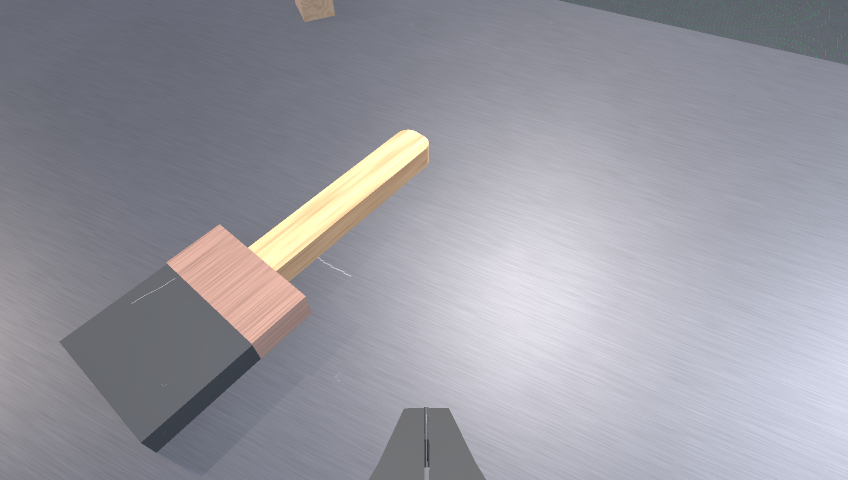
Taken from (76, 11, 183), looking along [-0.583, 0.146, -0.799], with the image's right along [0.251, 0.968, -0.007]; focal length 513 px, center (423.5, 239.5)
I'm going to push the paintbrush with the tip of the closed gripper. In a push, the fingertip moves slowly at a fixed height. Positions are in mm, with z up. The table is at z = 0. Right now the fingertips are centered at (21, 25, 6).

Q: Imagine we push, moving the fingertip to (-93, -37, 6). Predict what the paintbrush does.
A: It slides, and turns counterclockwise by about 40° (seen from above).
